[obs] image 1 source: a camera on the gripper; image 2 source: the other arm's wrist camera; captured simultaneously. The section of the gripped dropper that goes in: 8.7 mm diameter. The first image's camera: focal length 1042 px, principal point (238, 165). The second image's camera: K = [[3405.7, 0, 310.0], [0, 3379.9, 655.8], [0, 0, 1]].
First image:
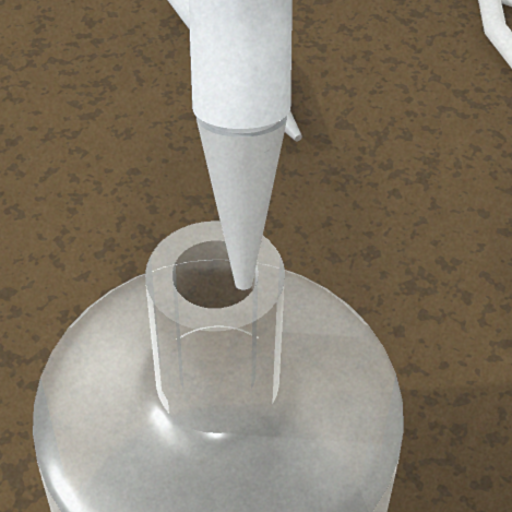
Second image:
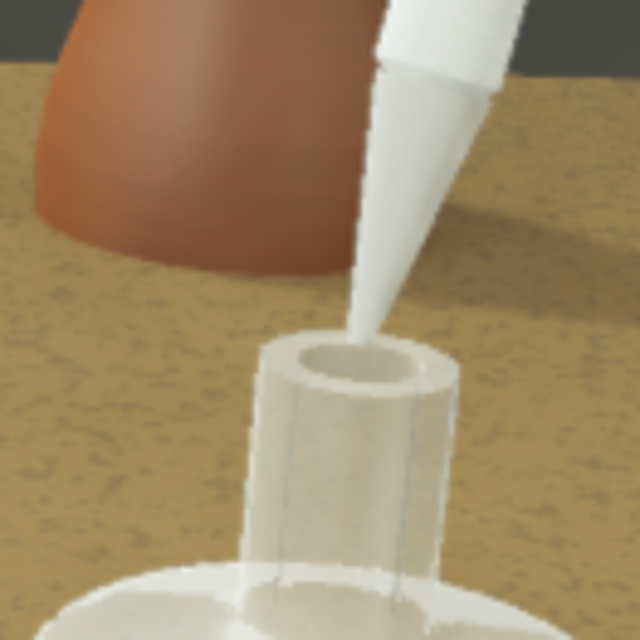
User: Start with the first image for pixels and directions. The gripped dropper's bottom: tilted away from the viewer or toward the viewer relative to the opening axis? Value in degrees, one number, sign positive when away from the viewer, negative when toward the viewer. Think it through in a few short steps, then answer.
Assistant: Bottom at (243, 284)
20 mm back along its center line: (241, 112)
If it were straight, that would be at (244, 149)
The difference has a component of 42.6 px away from the viewer
At about 7.49 px/mm, that's 42.6 / 7.49 = 5.7 mm
Its top leans asin(5.7 / 20) = 17° that way, so its bottom points toward the viewer
Answer: -17
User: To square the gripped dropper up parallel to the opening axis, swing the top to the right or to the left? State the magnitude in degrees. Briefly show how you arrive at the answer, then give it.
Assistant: Bottom at (243, 284)
20 mm back along its center line: (241, 112)
If it were straight, that would be at (244, 149)
The difference has a component of 1.8 px to the left
At about 10.79 px/mm, that's 1.8 / 10.79 = 0.2 mm
Its top leans asin(0.2 / 20) = 1° that way, so its bottom points to the right
Answer: right, 1 degree
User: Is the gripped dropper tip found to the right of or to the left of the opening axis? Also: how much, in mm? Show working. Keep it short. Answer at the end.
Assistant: Bottom at (243, 284), opening at (215, 273)
Gap along the axis ≈ 3.0 mm
Pushed straight in, it lands at (243, 302)
Its miss has a component of 28.2 px to the right
Scale that way ≈ 9.29 px/mm
Offset = 28.2 / 9.29 = 3.0 mm
Answer: right, 3.0 mm
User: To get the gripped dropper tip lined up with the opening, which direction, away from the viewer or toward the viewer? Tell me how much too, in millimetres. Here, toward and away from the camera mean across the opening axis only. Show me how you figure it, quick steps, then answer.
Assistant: The first image: bottom at (243, 284), opening at (215, 273)
The second image: bottom at (358, 344), opening at (359, 363)
Let g be the gap along the axis, d the offset away from the first image's camera, and s the offset to the right in the first image
s ≈ 3.0 mm
In the first image it looks -1.2 mm out along the axis: 0.62 g + 0.79 d - 0.02 s = -1.2
In the second image it looks 1.3 mm out along the axis: 0.95 g + 0.24 d - 0.2 s = 1.3
Solving: g = 2.9 mm, d = -3.8 mm
Answer: away, 3.8 mm
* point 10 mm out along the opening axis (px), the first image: (213, 212)
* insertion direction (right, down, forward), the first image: [0.00, 0.70, 0.72]
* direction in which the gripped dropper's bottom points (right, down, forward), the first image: [0.01, 0.87, 0.49]
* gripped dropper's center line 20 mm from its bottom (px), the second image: (435, 81)
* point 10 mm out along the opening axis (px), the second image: (373, 236)
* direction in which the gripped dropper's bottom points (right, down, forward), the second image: [-0.27, 0.95, 0.17]
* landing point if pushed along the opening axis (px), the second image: (354, 383)
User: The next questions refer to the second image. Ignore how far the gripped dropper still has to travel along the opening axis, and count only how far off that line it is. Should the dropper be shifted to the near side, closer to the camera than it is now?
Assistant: No
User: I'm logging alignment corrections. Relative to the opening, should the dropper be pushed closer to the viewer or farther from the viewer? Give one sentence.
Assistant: It should be pushed farther from the viewer.
